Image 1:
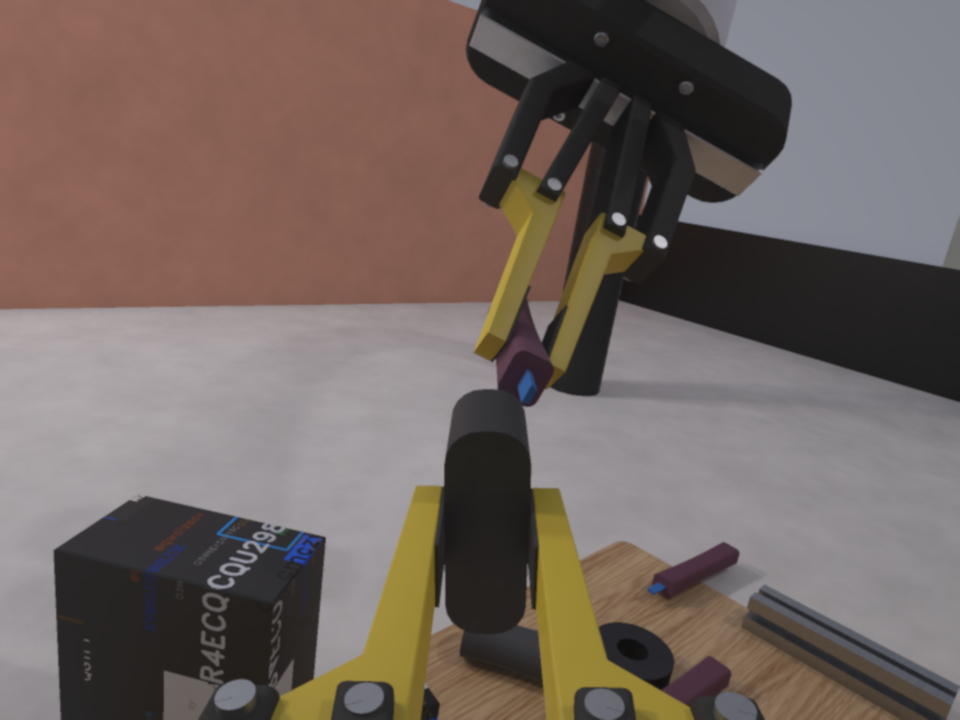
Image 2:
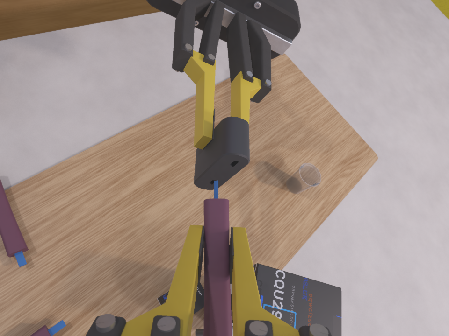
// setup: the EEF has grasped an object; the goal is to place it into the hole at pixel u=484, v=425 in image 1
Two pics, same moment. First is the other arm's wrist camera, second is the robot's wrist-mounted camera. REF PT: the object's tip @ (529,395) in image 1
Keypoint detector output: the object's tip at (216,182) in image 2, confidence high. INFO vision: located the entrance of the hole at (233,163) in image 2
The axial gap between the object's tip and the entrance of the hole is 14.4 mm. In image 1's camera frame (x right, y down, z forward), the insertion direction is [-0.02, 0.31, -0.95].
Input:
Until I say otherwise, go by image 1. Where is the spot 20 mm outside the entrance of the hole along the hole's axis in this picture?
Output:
(485,393)
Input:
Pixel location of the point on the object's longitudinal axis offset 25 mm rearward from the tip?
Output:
(521,361)
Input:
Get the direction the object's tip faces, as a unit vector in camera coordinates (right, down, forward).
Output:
[0.02, 0.33, -0.94]
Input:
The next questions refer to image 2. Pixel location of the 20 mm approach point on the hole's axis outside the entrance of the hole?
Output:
(233,199)
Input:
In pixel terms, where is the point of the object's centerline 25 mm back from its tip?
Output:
(216,234)
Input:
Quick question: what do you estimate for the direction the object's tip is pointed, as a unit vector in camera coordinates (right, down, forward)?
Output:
[-0.02, -0.88, 0.48]
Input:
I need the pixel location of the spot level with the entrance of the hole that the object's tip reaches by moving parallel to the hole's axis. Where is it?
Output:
(217,156)
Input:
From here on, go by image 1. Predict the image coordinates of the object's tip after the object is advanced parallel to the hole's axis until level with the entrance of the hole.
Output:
(533,419)
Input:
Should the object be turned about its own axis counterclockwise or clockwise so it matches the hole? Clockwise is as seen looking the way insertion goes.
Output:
Clockwise
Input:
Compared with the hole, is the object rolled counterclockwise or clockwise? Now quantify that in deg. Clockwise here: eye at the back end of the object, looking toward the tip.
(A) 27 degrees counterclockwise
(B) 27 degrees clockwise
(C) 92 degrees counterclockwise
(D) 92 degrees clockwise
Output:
A
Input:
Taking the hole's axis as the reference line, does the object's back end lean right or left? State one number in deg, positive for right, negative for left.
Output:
-2
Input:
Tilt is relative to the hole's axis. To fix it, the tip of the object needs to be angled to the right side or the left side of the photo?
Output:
It needs to be angled to the left side.
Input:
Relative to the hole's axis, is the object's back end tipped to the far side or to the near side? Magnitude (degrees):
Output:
1 degree to the near side
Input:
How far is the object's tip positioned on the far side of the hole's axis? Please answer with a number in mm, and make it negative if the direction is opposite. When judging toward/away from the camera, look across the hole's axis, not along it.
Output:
-0.9
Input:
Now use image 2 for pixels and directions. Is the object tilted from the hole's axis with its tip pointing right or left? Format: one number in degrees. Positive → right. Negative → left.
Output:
-2
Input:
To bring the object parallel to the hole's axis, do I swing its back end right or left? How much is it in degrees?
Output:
2 degrees left
